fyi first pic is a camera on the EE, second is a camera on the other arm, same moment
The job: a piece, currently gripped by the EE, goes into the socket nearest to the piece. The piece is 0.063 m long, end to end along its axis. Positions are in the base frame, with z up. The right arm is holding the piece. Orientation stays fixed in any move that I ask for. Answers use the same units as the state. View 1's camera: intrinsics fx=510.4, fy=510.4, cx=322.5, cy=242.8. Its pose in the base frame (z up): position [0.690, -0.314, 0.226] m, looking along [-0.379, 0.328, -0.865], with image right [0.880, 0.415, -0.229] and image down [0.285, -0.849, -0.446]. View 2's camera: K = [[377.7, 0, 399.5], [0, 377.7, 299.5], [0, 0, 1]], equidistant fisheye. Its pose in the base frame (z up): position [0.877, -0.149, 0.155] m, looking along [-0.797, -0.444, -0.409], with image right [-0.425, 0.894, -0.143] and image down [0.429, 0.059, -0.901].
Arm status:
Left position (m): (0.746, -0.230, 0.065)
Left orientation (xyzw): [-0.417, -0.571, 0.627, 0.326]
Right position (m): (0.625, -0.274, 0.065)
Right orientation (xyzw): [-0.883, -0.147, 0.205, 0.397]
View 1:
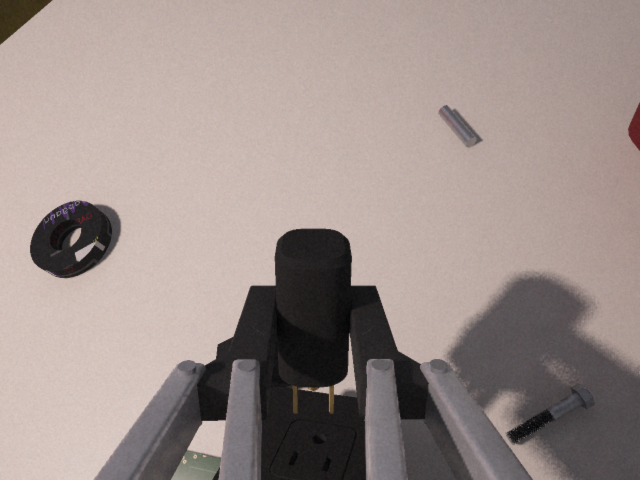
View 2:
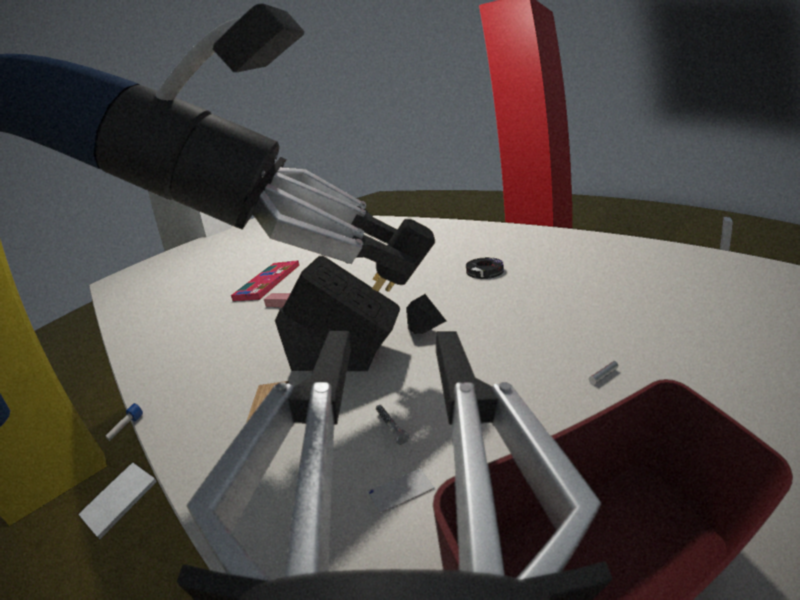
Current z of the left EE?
0.065 m

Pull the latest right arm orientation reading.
[-0.883, -0.147, 0.205, 0.397]

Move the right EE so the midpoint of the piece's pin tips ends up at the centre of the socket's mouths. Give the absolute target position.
(0.630, -0.290, 0.053)
